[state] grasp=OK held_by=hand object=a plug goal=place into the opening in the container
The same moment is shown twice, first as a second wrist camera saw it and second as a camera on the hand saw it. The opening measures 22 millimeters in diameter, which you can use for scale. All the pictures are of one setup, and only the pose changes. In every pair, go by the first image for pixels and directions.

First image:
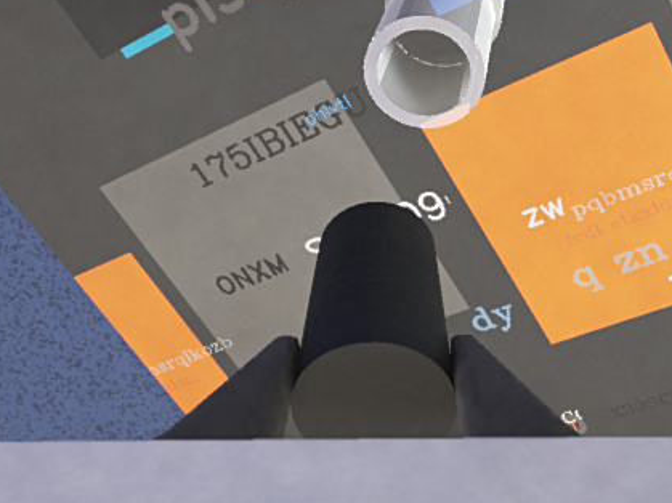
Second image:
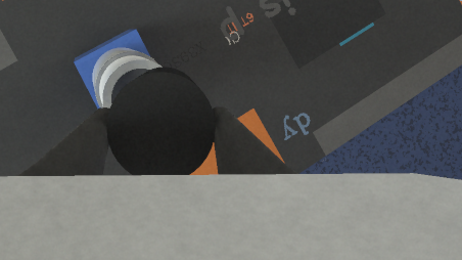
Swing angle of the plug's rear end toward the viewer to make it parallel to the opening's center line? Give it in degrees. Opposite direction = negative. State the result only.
-2.6
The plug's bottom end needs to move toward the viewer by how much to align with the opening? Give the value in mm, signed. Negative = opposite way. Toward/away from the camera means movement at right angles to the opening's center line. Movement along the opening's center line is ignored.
+5.1
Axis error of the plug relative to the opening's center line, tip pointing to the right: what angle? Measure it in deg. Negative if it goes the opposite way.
-8.6
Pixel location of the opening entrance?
[423, 73]

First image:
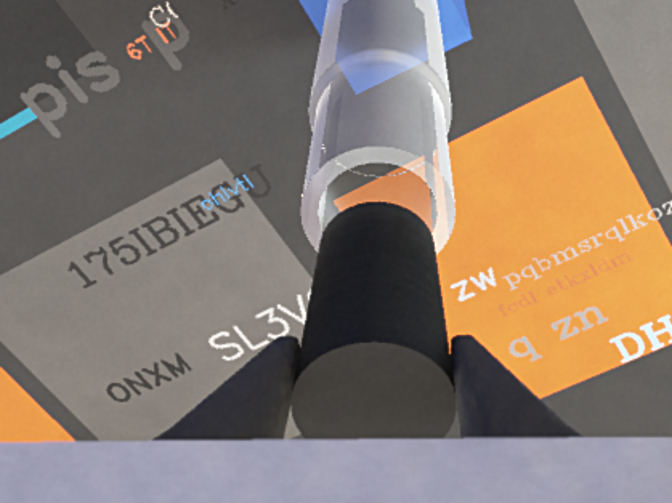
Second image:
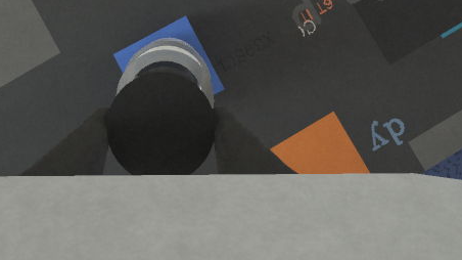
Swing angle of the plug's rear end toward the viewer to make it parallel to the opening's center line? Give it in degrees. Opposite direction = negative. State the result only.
0.0
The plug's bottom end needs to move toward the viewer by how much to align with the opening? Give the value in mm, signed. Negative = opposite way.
0.0
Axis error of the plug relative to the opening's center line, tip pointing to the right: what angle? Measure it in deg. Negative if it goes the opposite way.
0.0
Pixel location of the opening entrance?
[378, 214]

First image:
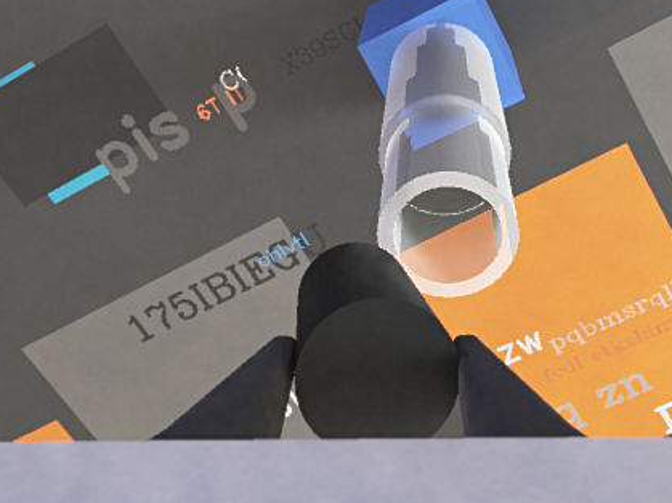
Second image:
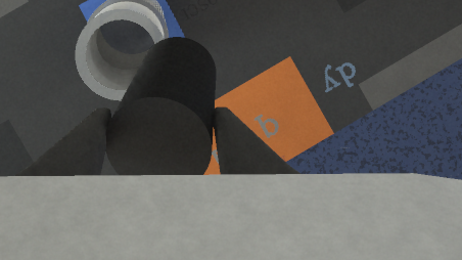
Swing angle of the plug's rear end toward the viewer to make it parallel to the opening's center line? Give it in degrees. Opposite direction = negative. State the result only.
-15.1
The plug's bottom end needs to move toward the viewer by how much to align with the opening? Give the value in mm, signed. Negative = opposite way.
-0.1
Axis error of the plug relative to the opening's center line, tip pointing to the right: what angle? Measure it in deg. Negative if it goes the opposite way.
-9.0
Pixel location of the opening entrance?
[447, 235]

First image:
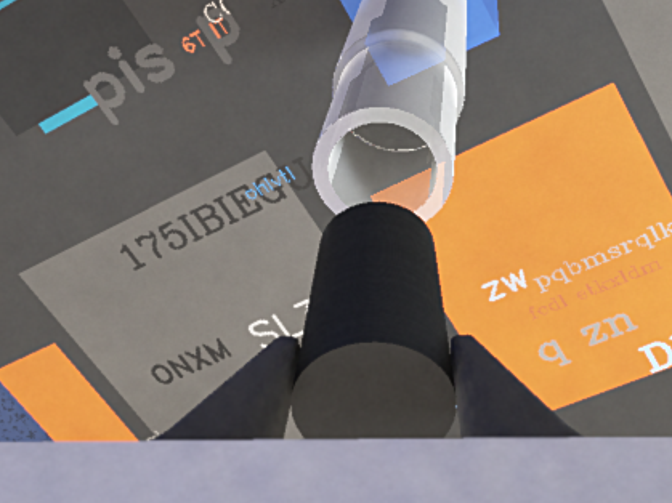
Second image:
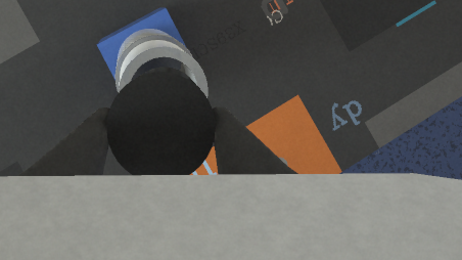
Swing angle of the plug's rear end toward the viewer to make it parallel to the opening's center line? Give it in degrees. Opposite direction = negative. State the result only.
+1.3
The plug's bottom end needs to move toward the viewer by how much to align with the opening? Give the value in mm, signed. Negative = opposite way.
+0.3
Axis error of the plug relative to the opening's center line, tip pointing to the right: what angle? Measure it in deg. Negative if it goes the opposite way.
-5.1
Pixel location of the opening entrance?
[382, 171]

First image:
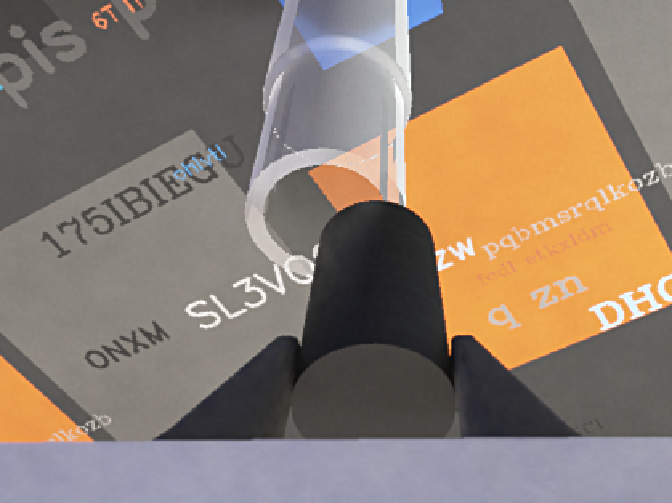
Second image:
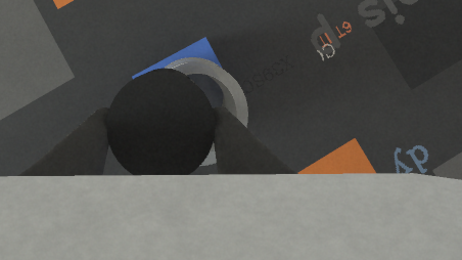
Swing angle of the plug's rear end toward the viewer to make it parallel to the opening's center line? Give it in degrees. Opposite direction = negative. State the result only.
-2.8
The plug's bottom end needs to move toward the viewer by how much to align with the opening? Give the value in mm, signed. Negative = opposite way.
+1.9
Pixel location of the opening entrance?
[325, 216]

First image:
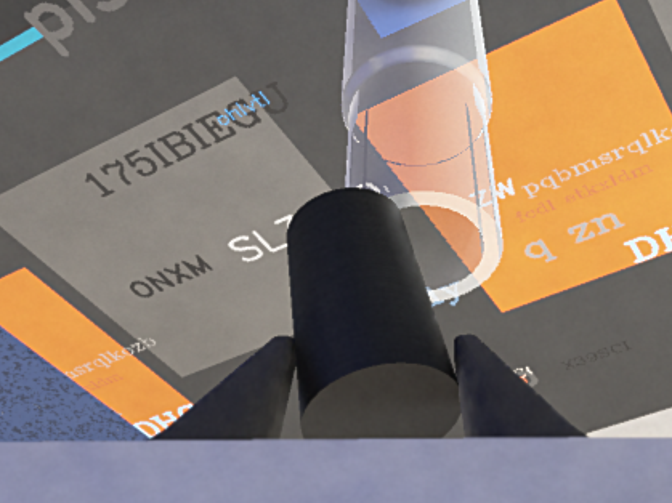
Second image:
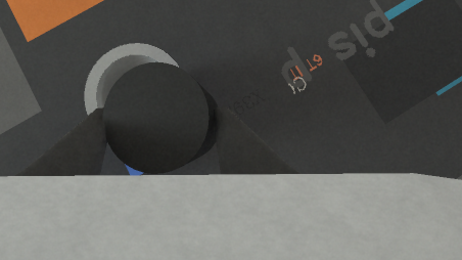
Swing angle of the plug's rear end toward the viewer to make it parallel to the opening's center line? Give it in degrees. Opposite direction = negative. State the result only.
-1.6
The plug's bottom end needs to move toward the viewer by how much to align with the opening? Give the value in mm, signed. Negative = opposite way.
-7.4
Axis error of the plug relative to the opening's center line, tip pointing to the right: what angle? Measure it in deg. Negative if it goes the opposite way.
-10.2
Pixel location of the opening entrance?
[422, 249]
